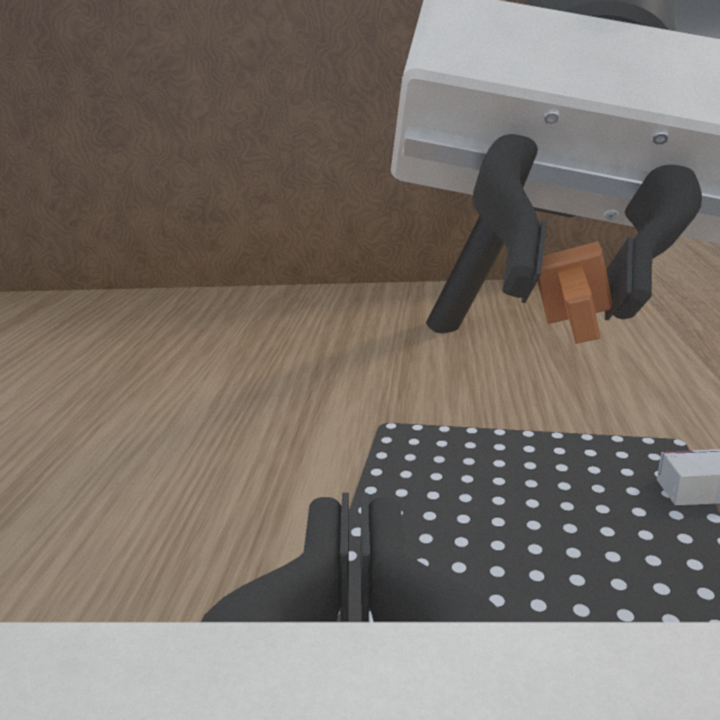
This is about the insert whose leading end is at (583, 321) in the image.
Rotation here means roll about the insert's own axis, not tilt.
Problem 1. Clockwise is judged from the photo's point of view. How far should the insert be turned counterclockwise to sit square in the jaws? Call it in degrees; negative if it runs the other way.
-29

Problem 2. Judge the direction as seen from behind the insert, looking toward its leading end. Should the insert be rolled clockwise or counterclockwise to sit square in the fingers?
Counterclockwise
